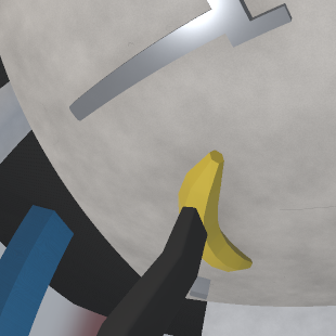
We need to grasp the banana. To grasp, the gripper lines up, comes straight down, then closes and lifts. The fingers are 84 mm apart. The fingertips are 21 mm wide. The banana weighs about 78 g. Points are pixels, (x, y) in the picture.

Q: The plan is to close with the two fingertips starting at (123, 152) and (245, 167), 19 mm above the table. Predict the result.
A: The fingers miss it, and close on air.
